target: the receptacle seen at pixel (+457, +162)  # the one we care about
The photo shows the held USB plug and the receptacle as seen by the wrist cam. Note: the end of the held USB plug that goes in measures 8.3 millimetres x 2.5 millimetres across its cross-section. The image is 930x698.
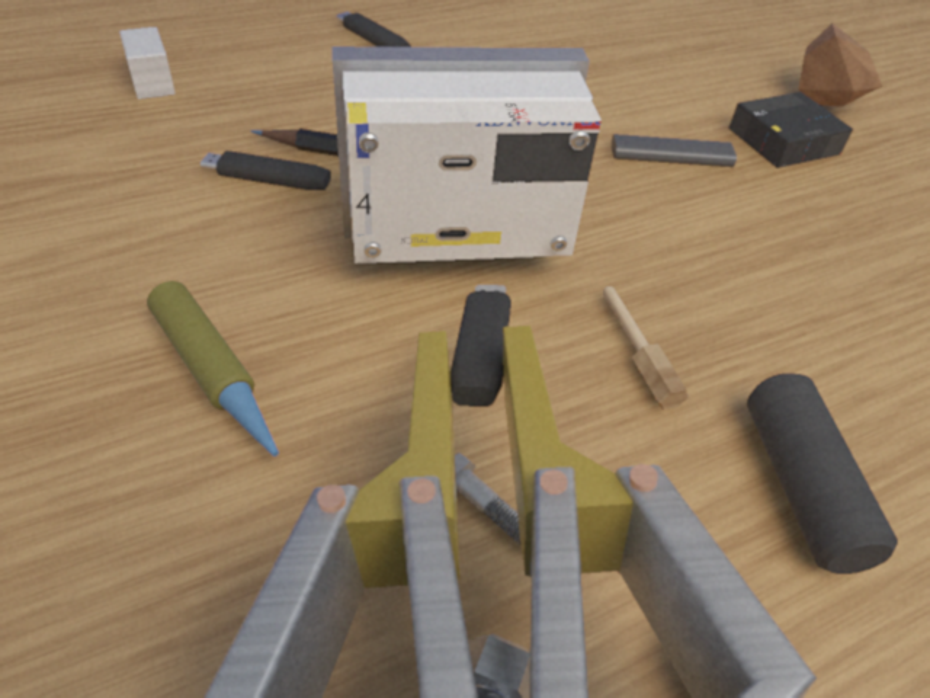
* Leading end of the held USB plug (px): (490, 289)
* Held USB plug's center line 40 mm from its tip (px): (476, 374)
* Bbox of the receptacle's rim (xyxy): [442, 157, 473, 167]
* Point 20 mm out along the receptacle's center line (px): (467, 204)
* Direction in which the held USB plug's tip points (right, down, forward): [0.10, -0.52, 0.85]
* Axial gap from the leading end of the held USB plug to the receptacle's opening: 36.5 mm
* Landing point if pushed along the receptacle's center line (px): (471, 206)
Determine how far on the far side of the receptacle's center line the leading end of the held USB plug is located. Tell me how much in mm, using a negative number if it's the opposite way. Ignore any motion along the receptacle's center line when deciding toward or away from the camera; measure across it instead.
+16.1
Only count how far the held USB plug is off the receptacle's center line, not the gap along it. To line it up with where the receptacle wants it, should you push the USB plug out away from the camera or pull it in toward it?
Pull in
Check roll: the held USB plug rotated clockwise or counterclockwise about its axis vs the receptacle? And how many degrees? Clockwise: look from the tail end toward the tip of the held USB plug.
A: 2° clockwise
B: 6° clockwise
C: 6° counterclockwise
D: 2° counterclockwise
C
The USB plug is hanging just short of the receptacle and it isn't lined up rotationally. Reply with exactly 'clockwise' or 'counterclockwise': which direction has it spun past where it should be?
counterclockwise
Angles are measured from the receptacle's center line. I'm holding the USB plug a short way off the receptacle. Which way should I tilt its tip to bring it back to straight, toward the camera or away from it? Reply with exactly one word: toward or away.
toward
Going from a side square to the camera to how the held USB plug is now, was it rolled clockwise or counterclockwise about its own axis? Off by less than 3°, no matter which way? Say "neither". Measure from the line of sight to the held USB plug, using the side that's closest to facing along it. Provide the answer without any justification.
Counterclockwise
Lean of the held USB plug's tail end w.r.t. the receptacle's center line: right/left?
Left
